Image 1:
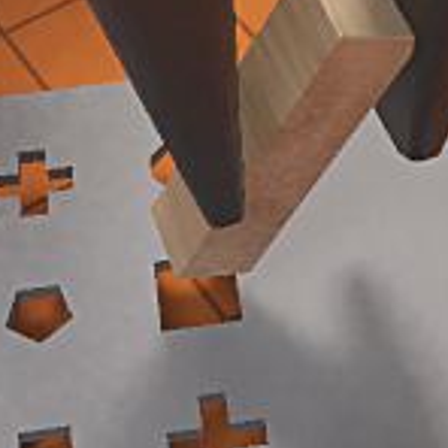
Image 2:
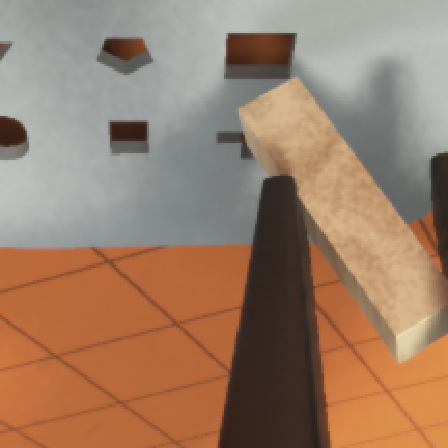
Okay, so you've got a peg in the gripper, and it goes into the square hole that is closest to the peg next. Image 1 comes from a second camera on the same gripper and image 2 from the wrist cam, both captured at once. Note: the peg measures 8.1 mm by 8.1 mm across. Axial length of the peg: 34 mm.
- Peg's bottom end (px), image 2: x=270, y=110
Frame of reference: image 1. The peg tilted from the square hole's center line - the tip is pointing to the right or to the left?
Left
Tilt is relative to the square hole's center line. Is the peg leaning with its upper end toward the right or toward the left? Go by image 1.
Its upper end is leaning toward the right.
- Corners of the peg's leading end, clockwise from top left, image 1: x=149, y=210, x=221, y=206, x=248, y=273, x=175, y=280
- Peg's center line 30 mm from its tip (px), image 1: x=337, y=36
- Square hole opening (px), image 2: x=259, y=56
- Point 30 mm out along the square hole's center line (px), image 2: x=278, y=263
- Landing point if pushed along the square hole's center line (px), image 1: x=204, y=287
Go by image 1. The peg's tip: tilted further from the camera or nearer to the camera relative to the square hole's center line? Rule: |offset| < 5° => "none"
none
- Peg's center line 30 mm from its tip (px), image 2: x=406, y=301
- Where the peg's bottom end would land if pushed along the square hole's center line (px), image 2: x=265, y=55
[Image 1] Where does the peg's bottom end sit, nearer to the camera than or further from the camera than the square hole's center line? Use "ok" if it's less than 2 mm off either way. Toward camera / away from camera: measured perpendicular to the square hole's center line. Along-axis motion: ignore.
ok
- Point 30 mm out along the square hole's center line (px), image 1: x=176, y=108
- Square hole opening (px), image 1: x=197, y=290
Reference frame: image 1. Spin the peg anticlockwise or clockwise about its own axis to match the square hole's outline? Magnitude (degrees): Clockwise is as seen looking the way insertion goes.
Clockwise, 13°
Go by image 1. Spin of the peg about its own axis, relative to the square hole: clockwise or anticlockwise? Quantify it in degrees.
Anticlockwise, 13°
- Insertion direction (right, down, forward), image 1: [0.01, 0.60, 0.80]
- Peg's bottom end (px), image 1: x=199, y=242
